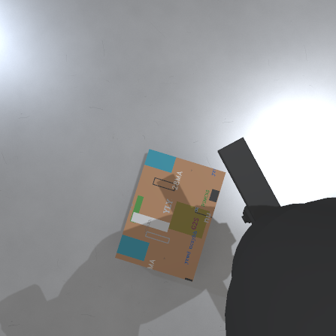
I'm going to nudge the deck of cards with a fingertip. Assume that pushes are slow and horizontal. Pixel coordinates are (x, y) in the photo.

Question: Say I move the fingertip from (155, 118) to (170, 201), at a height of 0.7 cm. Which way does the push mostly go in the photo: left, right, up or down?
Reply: down

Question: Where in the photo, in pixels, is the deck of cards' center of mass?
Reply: (172, 213)

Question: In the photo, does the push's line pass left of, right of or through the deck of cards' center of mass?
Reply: Through it

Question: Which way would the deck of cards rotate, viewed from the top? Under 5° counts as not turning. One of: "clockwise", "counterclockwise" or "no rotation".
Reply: no rotation
